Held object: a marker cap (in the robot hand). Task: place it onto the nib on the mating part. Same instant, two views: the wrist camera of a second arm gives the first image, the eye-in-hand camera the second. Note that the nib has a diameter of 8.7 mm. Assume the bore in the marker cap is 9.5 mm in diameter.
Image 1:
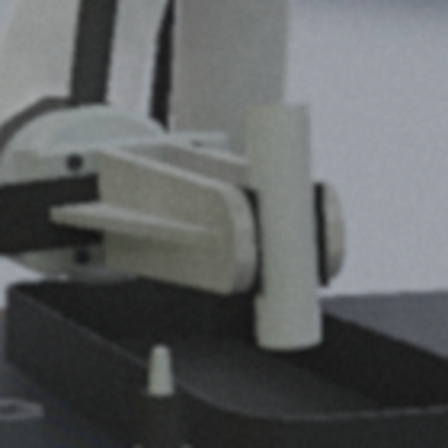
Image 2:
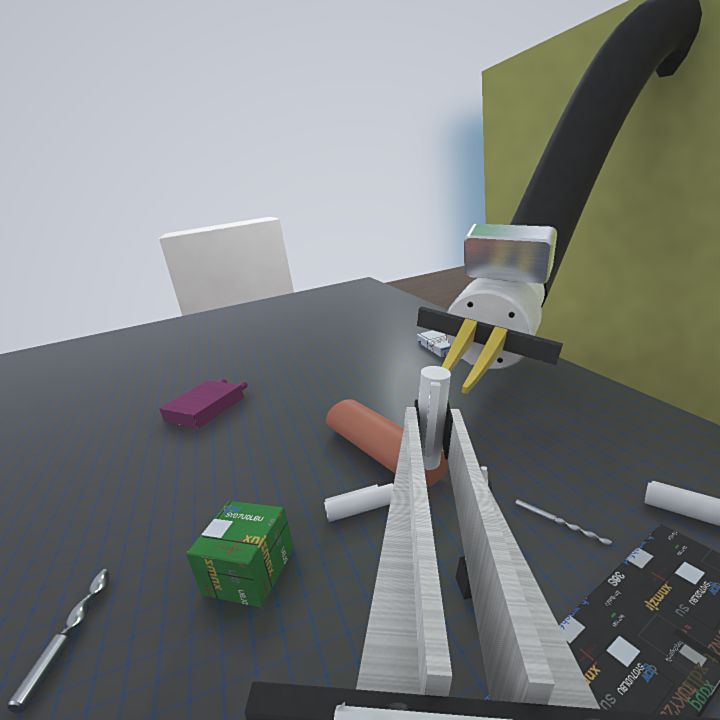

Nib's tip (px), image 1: (160, 349)
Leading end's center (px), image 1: (289, 341)
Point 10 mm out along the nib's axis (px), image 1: (160, 296)
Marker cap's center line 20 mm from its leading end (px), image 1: (283, 236)
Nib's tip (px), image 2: (483, 468)
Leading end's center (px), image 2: (426, 461)
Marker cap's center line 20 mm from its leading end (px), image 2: (430, 423)
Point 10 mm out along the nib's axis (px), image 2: (485, 448)
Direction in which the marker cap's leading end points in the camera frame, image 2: [-0.01, 0.90, 0.43]
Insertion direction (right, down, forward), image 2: [0.05, 0.93, 0.36]
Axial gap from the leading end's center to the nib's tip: 0.7 mm
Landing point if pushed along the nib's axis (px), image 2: (426, 462)
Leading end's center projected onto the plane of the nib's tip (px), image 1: (289, 345)
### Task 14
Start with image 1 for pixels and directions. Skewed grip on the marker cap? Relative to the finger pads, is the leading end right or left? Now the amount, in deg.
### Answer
0 degrees
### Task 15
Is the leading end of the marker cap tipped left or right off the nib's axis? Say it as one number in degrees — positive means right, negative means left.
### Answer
5
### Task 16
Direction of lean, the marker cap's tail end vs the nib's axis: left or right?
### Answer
Left
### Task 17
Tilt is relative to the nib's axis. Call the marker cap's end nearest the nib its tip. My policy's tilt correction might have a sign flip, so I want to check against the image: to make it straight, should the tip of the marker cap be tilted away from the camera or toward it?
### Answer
The tip should be tilted away from the camera.
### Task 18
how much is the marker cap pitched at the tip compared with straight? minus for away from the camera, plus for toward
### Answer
+2°
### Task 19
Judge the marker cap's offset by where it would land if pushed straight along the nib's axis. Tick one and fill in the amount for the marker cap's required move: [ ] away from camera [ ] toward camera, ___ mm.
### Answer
Toward camera, 4.1 mm
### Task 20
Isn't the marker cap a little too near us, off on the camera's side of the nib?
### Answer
No
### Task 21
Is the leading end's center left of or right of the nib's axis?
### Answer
Right
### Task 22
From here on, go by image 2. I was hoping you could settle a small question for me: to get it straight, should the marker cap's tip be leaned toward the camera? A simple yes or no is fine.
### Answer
Yes
